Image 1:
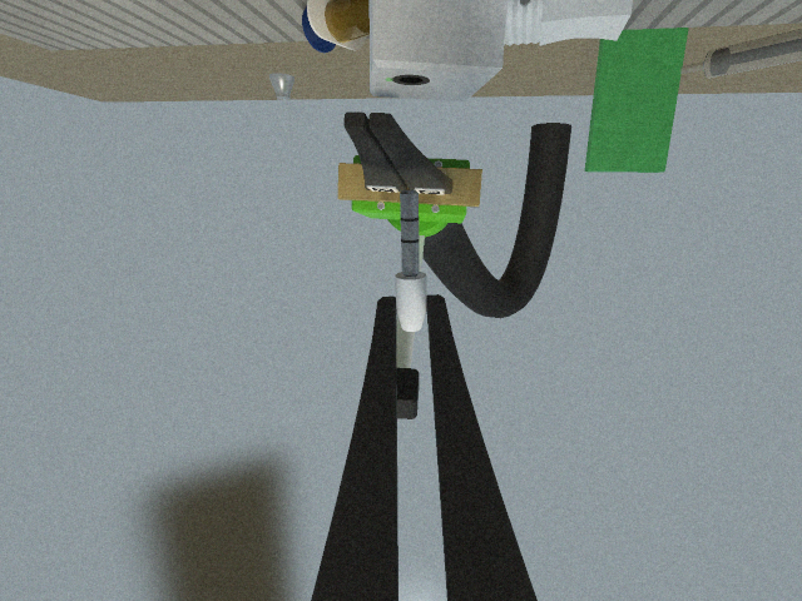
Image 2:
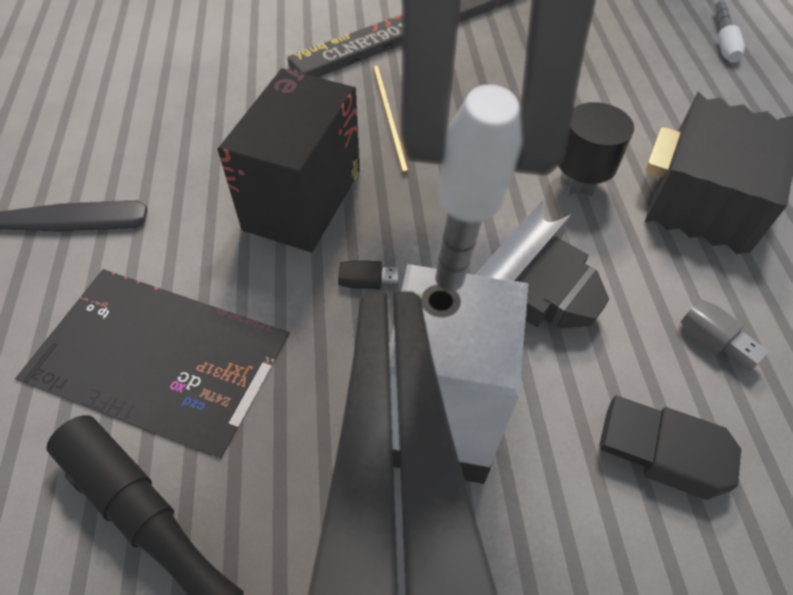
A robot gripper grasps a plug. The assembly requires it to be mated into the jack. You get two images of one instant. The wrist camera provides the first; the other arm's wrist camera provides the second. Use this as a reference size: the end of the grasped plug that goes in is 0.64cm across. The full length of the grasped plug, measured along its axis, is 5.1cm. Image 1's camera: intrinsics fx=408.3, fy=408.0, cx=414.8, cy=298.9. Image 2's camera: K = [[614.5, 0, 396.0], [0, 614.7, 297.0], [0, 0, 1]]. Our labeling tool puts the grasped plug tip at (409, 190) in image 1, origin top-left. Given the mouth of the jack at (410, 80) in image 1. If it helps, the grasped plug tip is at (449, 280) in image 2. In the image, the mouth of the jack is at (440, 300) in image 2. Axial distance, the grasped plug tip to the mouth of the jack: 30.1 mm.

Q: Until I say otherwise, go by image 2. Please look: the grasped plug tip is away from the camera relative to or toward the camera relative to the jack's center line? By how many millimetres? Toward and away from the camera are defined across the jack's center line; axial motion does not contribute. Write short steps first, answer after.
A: Image 2: tip at (449, 280), jack at (440, 300)
Image 1: tip at (409, 190), jack at (410, 80)
Let g be the gap along the axis, d the offset away from image 2's camera, and s the offset to the right in image 2
s ≈ 1.4 mm
In image 2 it looks 4.5 mm out along the axis: 0.56 g + 0.83 d - 0.01 s = 4.5
In image 1 it looks 32.8 mm out along the axis: 0.97 g - 0.24 d + 0.02 s = 32.8
Solving: g = 30.1 mm, d = -14.9 mm
Answer: 14.9 mm toward
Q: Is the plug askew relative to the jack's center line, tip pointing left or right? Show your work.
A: Tip at (449, 280)
50 mm back along its center line: (491, 108)
If it were straight, that would be at (478, 82)
The difference has a component of 15.9 px right
At about 6.91 px/mm, that's 15.9 / 6.91 = 2.3 mm
Its rear end leans asin(2.3 / 50) = 3° that way, so its tip points left
Answer: Left
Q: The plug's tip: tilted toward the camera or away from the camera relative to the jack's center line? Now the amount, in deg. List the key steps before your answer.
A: Tip at (449, 280)
50 mm back along its center line: (491, 108)
If it were straight, that would be at (478, 82)
The difference has a component of 22.4 px toward the camera
At about 4.39 px/mm, that's 22.4 / 4.39 = 5.1 mm
Its rear end leans asin(5.1 / 50) = 6° that way, so its tip points away from the camera
Answer: 6 degrees away
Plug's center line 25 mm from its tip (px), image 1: (410, 261)
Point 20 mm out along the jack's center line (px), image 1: (409, 154)
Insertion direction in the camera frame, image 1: [0.02, -0.97, -0.24]
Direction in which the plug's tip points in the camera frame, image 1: [-0.01, -0.94, -0.35]
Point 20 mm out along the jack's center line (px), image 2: (446, 254)
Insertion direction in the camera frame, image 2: [-0.01, 0.56, 0.83]
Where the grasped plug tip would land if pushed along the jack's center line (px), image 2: (439, 349)
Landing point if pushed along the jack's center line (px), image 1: (410, 93)
